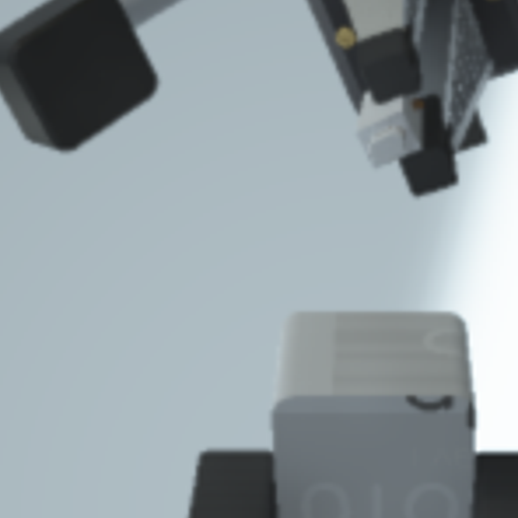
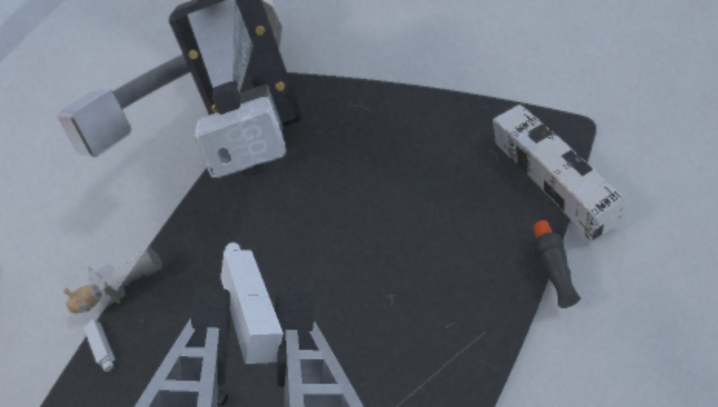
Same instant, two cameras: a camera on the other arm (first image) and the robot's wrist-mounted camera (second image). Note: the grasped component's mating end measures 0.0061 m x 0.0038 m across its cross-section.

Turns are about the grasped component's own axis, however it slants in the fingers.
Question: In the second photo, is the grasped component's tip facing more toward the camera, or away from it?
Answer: Away

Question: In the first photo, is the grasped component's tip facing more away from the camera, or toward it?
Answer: Toward

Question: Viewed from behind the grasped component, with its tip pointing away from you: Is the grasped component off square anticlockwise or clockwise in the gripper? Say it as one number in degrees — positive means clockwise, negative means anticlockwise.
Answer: 7
